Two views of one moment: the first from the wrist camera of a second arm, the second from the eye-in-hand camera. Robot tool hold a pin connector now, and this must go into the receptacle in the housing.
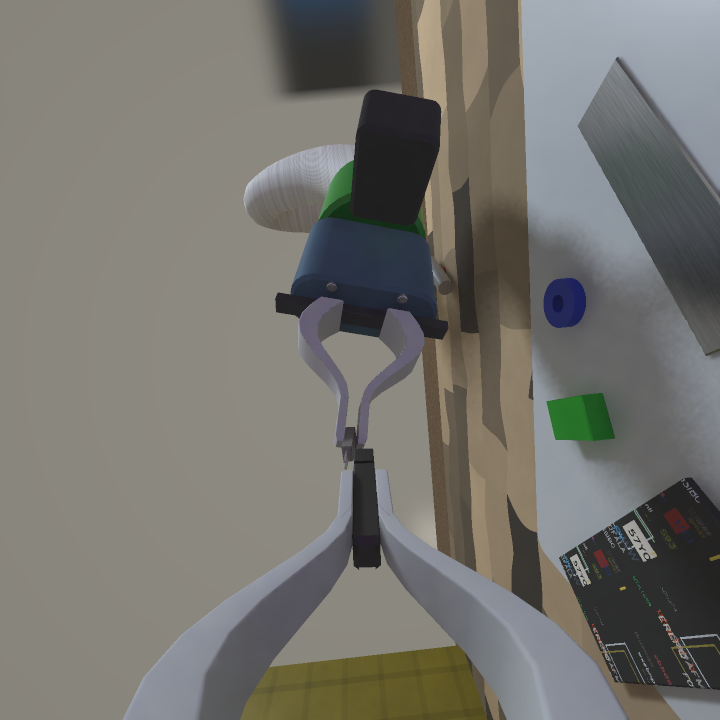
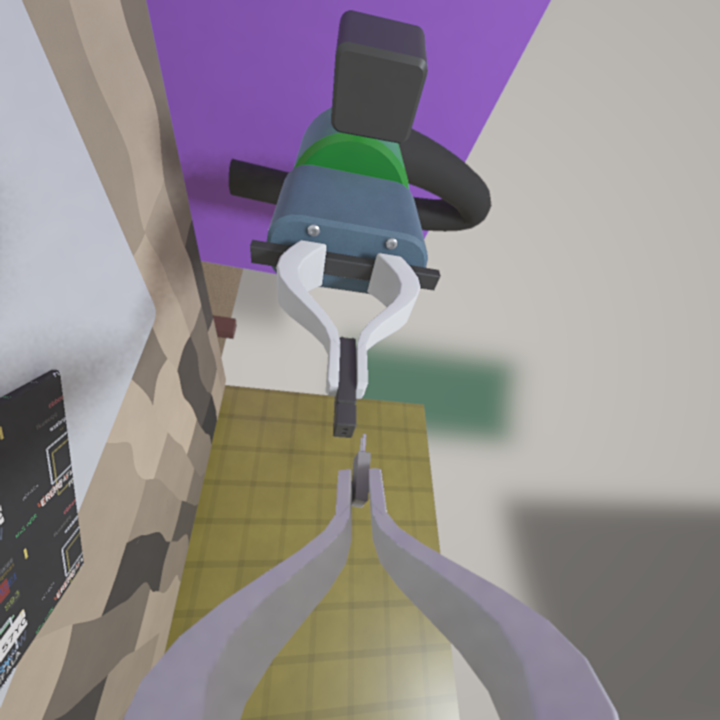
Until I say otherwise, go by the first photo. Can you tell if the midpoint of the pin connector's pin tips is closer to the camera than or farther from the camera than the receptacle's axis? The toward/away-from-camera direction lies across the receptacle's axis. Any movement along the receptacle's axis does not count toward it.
farther
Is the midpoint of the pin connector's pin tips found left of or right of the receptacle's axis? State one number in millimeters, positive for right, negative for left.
-6.1
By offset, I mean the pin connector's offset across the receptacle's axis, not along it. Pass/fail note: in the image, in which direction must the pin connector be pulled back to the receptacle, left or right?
Right
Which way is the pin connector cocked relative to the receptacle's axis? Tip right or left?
left
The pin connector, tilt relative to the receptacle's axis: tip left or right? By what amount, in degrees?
4.8° left
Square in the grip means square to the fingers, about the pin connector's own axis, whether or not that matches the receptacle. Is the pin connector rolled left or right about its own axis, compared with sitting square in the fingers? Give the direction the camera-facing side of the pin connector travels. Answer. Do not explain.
left
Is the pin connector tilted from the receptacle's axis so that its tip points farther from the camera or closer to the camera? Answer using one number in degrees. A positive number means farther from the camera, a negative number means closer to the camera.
1.4
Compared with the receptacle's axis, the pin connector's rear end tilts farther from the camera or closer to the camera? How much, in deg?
1.4° closer
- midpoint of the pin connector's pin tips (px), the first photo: (345, 465)
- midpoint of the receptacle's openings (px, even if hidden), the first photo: (363, 459)
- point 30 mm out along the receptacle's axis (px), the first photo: (362, 417)
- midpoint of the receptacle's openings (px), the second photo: (344, 431)
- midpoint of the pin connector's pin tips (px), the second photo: (363, 436)
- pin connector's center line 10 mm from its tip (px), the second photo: (361, 468)
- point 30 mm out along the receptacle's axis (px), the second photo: (342, 545)
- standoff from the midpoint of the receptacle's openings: 0.2 mm
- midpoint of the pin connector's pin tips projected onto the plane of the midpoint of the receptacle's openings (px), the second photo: (363, 436)
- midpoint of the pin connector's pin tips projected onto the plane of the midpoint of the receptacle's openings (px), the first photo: (345, 465)
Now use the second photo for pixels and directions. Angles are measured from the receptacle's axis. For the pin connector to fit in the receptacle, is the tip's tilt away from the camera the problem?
Yes
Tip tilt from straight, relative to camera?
2.0° away from the camera.
